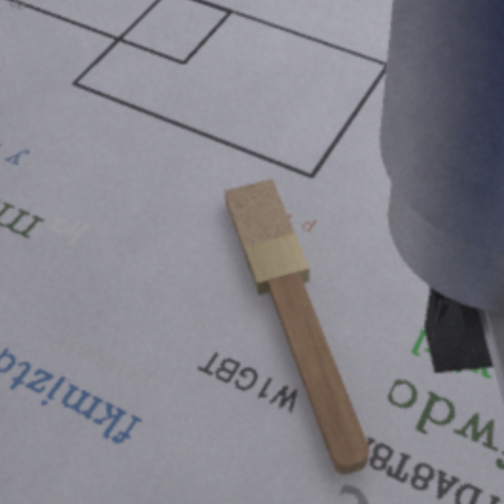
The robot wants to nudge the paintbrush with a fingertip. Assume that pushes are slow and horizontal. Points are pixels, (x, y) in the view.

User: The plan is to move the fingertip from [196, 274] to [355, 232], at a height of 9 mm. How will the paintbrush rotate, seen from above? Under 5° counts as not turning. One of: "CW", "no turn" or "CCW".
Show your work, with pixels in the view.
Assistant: In the view, it goes mostly right.
The center of mass is at [289, 296].
The push's line passes above the center of mass.
Pushing right, above the center of mass, turns it clockwise.
Answer: CW
